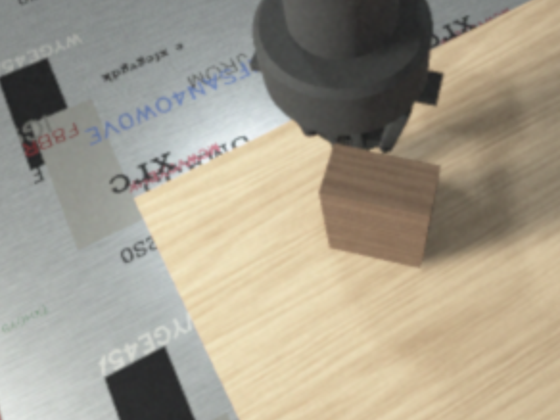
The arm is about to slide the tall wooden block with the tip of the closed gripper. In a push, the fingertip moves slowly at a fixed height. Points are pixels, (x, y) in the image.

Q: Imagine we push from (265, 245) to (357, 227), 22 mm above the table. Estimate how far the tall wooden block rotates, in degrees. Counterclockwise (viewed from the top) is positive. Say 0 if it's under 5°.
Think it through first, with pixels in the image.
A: In the image, it goes mostly right.
The center of mass is at (380, 210). Projected to the push's height, it's at (380, 222).
The push's line passes through the center of mass.
Pushing right, through the center of mass, slides it with almost no turn.
Answer: 0
